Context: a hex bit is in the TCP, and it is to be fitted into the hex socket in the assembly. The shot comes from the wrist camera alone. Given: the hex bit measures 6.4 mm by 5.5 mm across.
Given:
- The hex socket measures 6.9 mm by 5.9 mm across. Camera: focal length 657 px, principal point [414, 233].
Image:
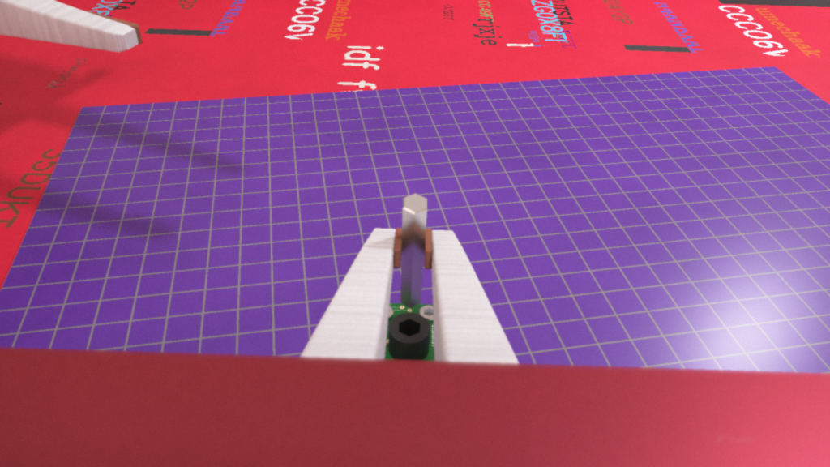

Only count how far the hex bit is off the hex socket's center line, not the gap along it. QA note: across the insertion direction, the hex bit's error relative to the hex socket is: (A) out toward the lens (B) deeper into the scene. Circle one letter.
B
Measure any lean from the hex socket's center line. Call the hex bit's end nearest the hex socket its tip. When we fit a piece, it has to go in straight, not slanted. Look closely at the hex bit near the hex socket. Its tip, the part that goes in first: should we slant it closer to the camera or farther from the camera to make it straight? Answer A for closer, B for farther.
A
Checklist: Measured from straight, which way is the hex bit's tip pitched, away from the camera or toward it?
The tip is pitched 15° away from the camera.
